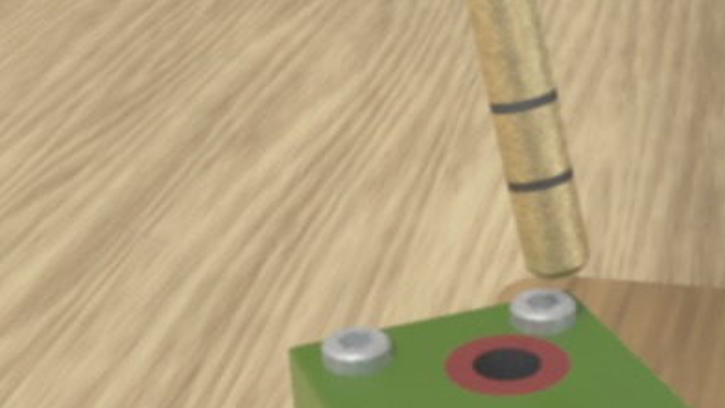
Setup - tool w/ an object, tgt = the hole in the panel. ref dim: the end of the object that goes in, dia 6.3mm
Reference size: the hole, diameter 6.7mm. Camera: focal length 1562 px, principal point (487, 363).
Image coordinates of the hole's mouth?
(507, 364)
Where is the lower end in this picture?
(560, 271)
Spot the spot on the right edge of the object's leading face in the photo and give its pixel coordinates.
(582, 266)
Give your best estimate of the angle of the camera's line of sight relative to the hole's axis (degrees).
61 deg
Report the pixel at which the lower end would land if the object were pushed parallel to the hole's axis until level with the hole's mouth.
(560, 343)
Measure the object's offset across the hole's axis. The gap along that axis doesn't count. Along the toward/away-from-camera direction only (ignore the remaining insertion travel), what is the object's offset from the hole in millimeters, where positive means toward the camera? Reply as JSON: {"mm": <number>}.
{"mm": -4}
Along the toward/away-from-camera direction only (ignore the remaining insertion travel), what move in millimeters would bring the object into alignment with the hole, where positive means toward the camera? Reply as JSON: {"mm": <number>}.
{"mm": 4}
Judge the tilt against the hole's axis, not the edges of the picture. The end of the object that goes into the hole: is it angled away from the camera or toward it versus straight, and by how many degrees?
Toward the camera, 7°
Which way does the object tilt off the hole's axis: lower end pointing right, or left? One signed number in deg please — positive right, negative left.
11
